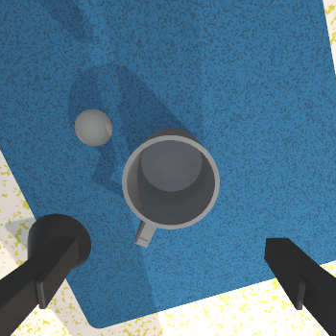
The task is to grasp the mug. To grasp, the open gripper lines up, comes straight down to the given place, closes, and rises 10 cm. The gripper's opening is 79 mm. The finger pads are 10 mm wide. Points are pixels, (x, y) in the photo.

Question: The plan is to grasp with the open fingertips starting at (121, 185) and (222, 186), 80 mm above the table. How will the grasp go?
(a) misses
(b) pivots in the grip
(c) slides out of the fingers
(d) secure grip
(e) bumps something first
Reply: d
